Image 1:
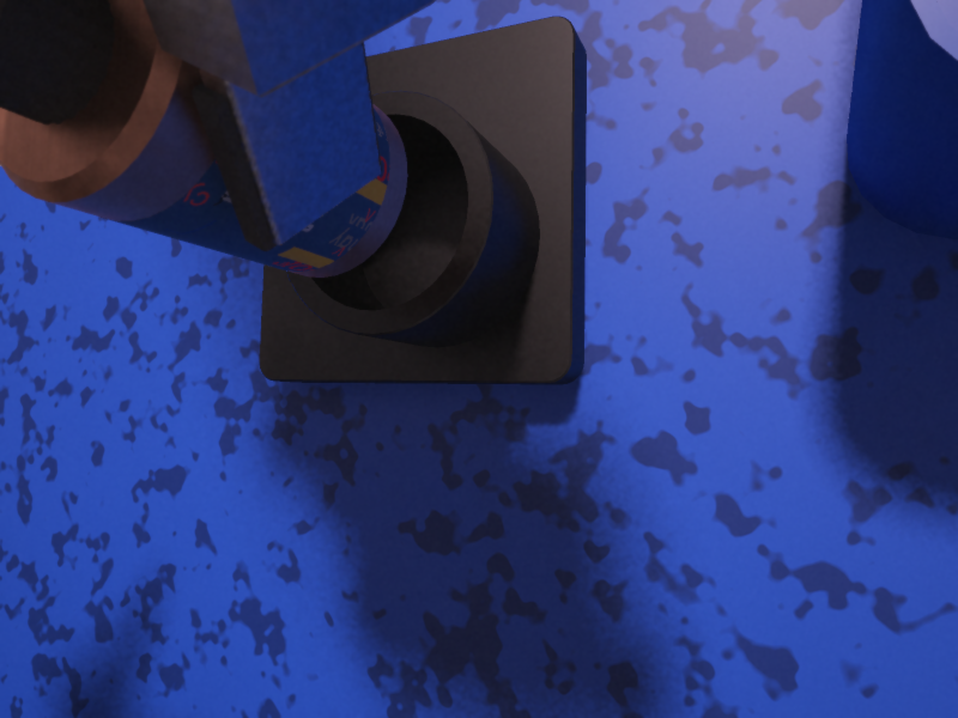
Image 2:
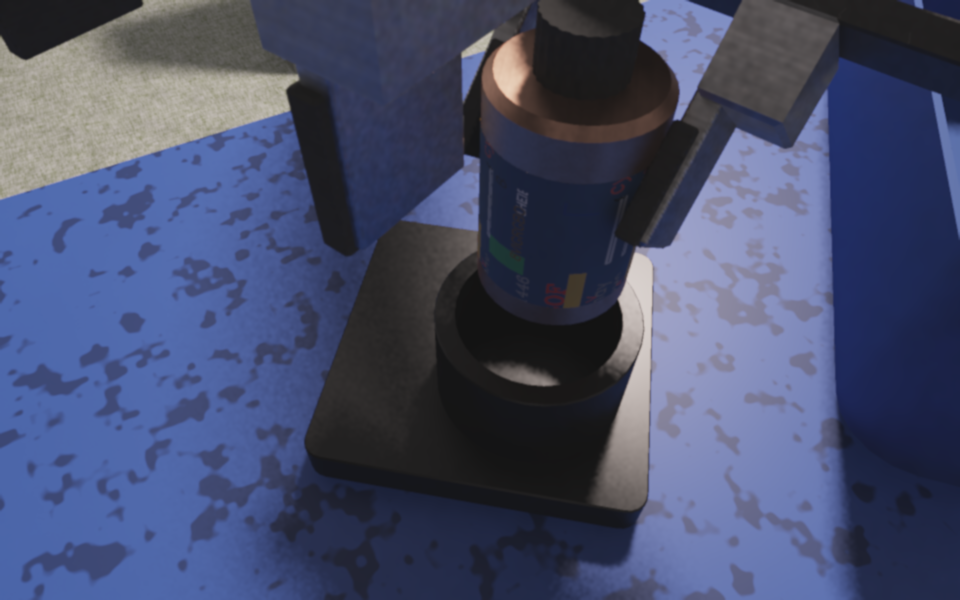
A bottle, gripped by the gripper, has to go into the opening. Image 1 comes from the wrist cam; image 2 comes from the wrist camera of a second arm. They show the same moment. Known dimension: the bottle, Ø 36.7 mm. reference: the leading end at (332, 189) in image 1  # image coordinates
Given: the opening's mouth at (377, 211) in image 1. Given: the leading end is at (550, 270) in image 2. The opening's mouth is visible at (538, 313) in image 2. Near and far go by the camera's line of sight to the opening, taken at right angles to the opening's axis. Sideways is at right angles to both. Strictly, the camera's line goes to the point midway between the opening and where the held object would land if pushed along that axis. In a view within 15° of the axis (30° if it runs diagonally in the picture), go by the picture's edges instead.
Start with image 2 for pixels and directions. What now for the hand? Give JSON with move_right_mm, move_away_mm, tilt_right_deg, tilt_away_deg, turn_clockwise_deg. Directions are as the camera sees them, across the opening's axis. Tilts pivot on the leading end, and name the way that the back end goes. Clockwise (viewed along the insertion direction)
{"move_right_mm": -1.5, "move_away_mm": 0.9, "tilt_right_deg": 0, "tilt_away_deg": 0, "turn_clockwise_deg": 0}

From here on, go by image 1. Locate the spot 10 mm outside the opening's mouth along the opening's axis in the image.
(352, 199)

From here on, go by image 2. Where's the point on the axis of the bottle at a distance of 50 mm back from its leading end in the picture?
(577, 98)

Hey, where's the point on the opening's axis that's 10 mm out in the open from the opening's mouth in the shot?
(542, 289)

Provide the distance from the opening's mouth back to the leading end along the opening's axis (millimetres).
19 mm

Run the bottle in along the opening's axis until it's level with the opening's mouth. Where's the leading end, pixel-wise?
(543, 316)

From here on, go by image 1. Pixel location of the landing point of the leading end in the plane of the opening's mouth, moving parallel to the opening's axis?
(382, 214)
